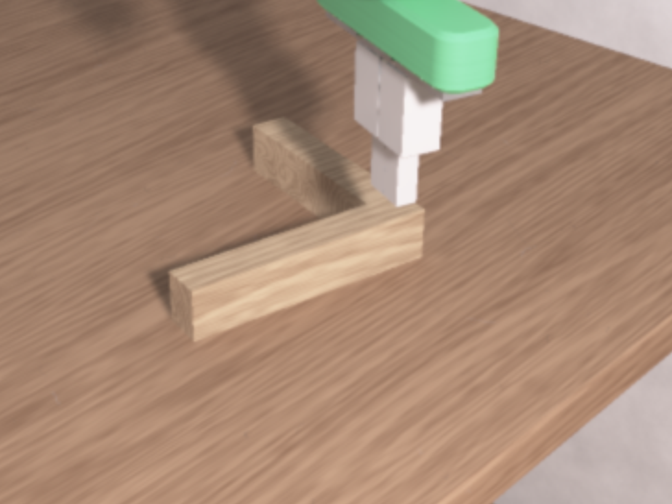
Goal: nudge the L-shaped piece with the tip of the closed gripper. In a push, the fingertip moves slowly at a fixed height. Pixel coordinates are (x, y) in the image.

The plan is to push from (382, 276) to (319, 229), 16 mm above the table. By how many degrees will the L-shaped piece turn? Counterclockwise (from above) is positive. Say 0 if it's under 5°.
0
